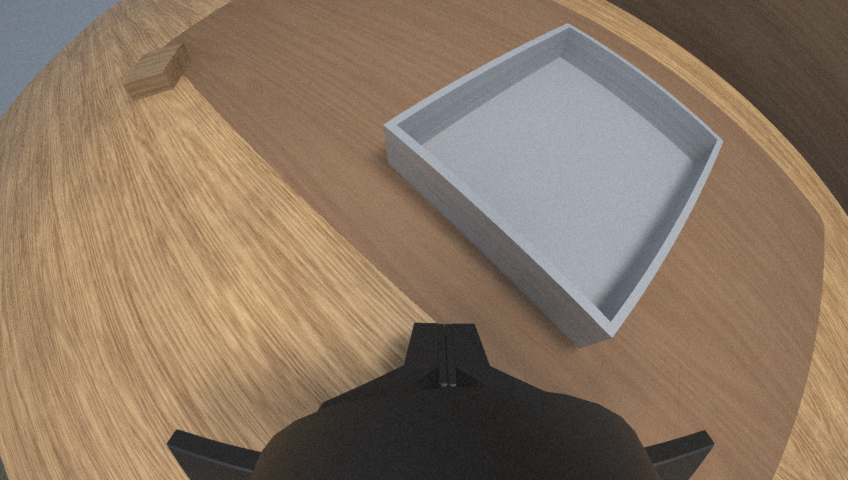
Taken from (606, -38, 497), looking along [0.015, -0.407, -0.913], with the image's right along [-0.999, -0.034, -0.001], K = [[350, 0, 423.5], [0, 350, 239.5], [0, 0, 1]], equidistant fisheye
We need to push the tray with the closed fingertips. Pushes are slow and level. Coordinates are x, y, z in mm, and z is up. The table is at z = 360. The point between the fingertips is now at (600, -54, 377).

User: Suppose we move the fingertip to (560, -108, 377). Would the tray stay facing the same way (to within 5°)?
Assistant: Yes.

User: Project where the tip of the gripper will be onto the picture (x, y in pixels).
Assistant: (540, 208)

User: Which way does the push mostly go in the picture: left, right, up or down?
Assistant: up

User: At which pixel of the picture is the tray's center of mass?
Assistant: (579, 151)

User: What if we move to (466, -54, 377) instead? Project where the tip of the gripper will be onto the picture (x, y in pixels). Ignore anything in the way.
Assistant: (728, 324)
